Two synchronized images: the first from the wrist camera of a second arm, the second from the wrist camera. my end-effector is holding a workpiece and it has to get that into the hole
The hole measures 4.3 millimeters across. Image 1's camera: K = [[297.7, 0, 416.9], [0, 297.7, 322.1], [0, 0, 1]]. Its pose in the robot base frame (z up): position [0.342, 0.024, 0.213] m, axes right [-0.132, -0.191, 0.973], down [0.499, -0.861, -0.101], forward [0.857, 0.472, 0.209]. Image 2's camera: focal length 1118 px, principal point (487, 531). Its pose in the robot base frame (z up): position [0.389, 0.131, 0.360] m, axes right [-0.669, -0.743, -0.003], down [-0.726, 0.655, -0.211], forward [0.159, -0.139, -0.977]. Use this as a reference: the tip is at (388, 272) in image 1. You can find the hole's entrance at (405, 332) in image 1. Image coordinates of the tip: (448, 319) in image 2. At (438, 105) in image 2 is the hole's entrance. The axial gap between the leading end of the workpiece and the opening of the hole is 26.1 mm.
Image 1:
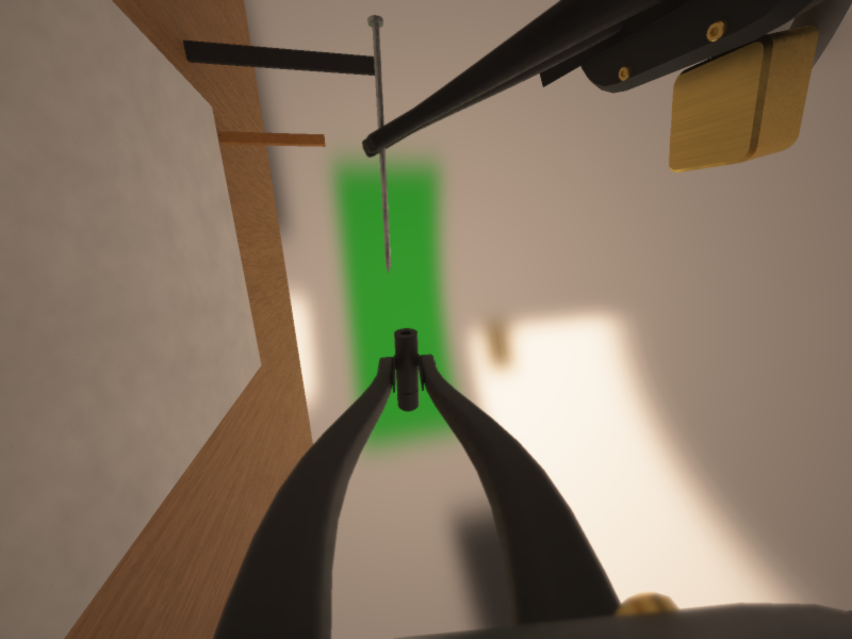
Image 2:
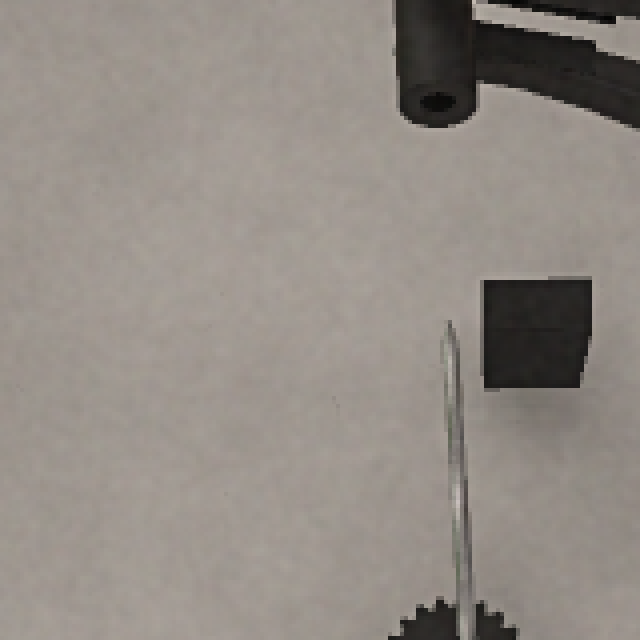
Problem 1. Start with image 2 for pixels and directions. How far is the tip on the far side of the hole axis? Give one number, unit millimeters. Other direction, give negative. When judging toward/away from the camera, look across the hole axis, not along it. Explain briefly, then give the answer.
Image 2: tip at (448, 319), hole at (438, 105)
Image 1: tip at (388, 272), hole at (405, 332)
Let g be the gap along the axis, d the offset away from image 2's camera, and s the offset to the right in image 2
s ≈ 0.0 mm
In image 2 it looks 25.1 mm out along the axis: 0.84 g + 0.55 d = 25.1
In image 1 it looks -5.9 mm across the axis (right is positive): -0.99 d + 0.16 s = -5.9
Solving: g = 26.0 mm, d = 6.0 mm
=> 6.0
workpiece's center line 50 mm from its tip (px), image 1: (380, 121)
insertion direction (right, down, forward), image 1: [0.02, 0.93, 0.37]
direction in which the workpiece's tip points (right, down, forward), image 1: [0.02, 0.93, 0.38]
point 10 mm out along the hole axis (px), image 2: (441, 177)
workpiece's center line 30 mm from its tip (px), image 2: (462, 554)
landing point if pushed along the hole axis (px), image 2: (439, 131)
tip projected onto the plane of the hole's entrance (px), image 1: (392, 334)
